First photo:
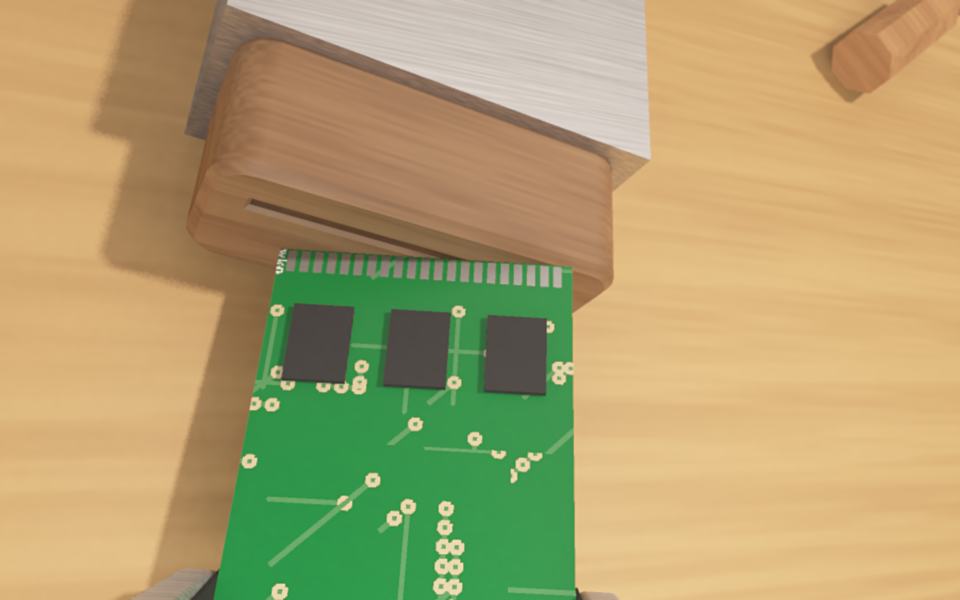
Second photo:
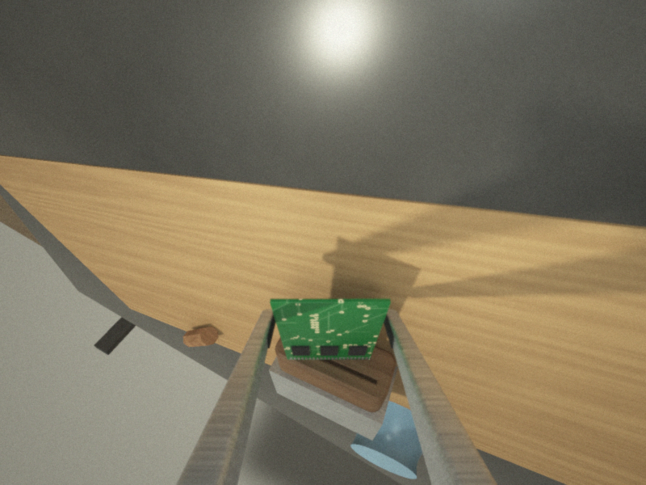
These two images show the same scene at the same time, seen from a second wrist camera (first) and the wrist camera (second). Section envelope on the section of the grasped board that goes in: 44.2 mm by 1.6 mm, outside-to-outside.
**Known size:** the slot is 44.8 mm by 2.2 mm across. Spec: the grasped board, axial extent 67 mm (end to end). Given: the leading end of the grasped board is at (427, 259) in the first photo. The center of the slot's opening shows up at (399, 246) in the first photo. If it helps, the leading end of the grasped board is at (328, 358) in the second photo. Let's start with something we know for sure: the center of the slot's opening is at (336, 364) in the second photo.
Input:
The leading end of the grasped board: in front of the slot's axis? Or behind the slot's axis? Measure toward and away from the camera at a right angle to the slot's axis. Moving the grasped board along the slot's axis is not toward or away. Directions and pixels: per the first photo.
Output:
Behind
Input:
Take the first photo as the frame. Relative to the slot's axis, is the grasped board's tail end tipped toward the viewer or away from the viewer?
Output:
Toward
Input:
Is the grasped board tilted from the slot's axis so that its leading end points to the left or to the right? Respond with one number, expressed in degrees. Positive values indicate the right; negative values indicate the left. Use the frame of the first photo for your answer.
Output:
0
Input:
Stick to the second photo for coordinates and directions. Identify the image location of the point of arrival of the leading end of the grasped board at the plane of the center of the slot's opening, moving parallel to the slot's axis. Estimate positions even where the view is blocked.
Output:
(328, 358)
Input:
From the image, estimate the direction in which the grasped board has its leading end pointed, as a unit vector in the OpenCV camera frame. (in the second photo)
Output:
[0.01, 0.62, 0.79]
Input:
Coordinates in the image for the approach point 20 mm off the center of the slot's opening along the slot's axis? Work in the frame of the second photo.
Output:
(337, 348)
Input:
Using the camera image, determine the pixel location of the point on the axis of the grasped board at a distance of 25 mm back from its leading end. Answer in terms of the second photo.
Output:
(329, 341)
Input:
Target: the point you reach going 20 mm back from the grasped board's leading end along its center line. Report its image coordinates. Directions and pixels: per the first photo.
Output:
(416, 378)
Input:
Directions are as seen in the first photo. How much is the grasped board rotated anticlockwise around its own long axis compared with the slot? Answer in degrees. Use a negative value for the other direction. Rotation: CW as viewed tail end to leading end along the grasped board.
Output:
24
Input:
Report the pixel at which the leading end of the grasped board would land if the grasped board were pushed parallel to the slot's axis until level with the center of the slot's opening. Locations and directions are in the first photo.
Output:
(427, 257)
